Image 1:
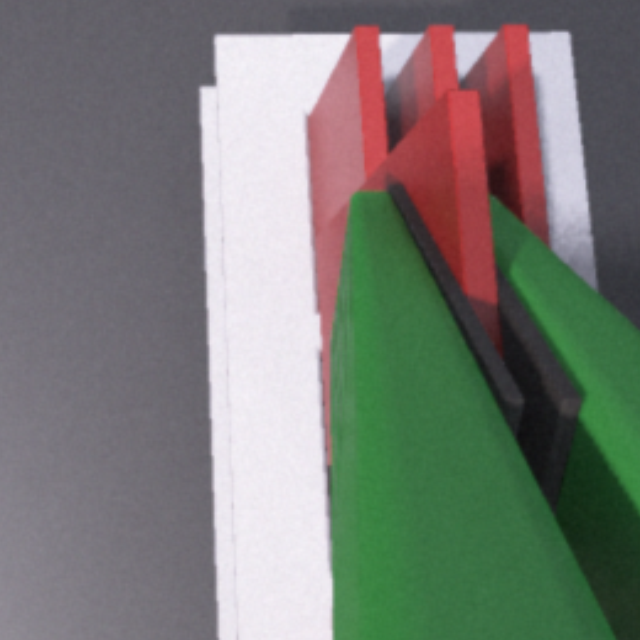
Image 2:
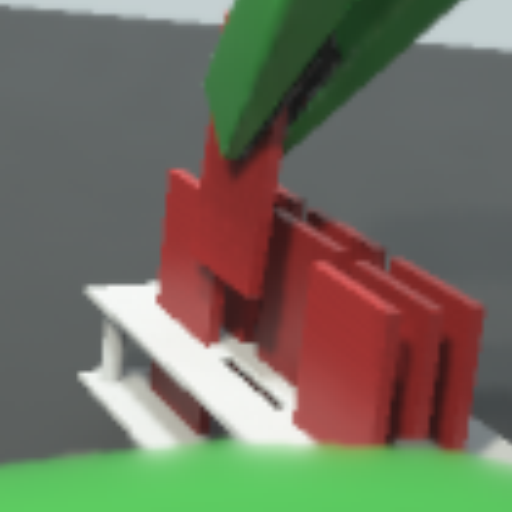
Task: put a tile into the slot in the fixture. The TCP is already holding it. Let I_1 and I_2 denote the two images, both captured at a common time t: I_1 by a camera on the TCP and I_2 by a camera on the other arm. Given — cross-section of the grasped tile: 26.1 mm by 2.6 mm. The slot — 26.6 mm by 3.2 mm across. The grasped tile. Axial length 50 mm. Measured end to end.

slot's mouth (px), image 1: [339, 456]
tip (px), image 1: [332, 349]
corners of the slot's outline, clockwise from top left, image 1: [320, 349], [346, 349], [359, 568], [332, 567]
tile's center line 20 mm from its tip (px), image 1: [379, 314]
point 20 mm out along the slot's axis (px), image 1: [374, 437]
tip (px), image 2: [223, 276]
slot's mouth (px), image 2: [253, 379]
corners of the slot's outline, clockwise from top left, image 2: [216, 354], [231, 353], [293, 406], [278, 408]
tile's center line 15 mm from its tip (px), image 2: [234, 201]
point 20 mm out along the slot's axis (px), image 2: [264, 280]
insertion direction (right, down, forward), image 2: [-0.10, 0.97, 0.20]
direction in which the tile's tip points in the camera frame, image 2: [-0.14, 0.97, 0.18]
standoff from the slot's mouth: 17.6 mm
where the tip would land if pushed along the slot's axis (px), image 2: [214, 361]
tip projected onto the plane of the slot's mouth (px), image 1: [306, 374]
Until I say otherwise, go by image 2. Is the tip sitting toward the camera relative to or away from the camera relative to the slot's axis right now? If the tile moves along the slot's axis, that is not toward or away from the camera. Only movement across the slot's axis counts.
away
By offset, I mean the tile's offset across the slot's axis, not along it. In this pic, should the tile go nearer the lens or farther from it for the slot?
Nearer
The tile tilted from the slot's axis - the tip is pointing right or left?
left
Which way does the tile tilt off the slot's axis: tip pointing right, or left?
left
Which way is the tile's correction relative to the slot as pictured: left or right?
Right
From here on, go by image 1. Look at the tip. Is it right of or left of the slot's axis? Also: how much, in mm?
left, 3.4 mm
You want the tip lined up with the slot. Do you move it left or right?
right
